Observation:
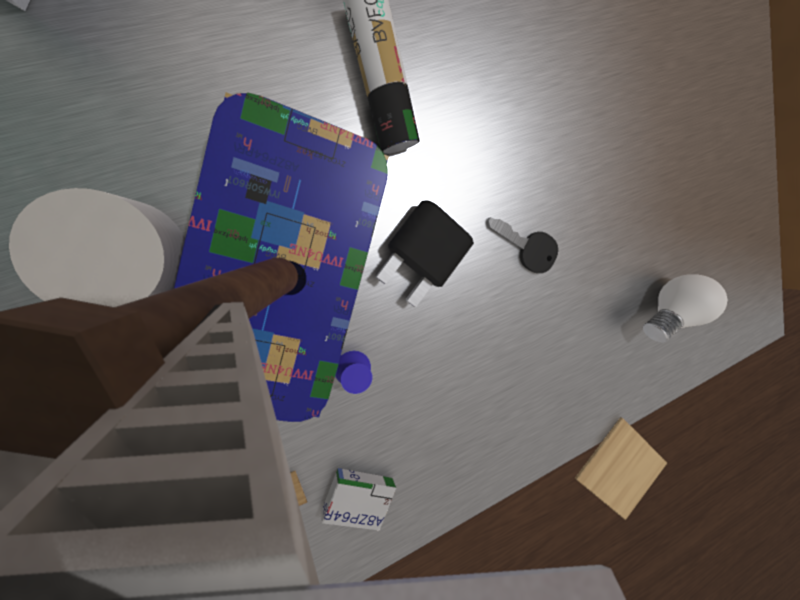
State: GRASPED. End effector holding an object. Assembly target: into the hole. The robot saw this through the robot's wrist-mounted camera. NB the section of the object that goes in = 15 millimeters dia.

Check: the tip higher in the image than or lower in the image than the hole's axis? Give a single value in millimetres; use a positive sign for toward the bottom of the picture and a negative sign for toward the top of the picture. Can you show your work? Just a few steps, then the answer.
Tip at [280, 274], hole at [288, 278]
Gap along the axis ≈ 12.6 mm
Pushed straight in, it lands at [282, 272]
Its miss has a component of 5.5 px toward the top of the picture
Scale that way ≈ 2.21 px/mm
Offset = 5.5 / 2.21 = 2.5 mm
Final answer: -2.5
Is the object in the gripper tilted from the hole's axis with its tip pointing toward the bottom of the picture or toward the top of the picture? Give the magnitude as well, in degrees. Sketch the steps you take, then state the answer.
Tip at [280, 274]
50 mm back along its center line: [219, 304]
If it were straight, that would be at [268, 289]
The difference has a component of 14.4 px toward the bottom of the picture
At about 3.66 px/mm, that's 14.4 / 3.66 = 3.9 mm
Its rear end leans asin(3.9 / 50) = 4° that way, so its tip points toward the top of the picture
Final answer: Up, 4°
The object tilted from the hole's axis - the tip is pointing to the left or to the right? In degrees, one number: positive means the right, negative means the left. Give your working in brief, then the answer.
Tip at [280, 274]
50 mm back along its center line: [219, 304]
If it were straight, that would be at [268, 289]
The difference has a component of 51.6 px to the left
At about 4.03 px/mm, that's 51.6 / 4.03 = 12.8 mm
Its rear end leans asin(12.8 / 50) = 15° that way, so its tip points to the right
Final answer: 15
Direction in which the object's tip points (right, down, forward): [-0.02, -0.23, 0.97]
